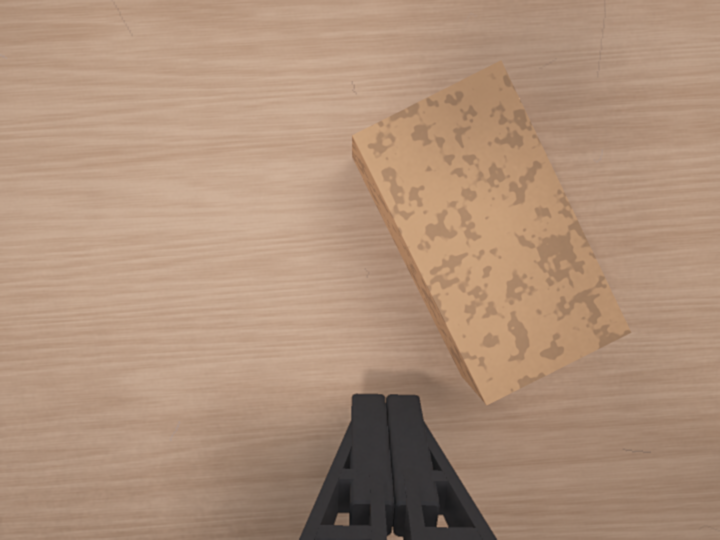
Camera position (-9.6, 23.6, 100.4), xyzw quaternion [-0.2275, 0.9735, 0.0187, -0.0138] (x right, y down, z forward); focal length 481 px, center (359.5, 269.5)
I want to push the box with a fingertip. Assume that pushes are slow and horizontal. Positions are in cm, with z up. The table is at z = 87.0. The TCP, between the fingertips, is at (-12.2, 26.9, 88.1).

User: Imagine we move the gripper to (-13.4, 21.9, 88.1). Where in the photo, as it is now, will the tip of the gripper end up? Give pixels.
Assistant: (511, 257)

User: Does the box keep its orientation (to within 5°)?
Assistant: No

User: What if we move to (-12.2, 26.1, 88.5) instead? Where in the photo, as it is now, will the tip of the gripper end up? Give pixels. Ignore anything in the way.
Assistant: (400, 385)
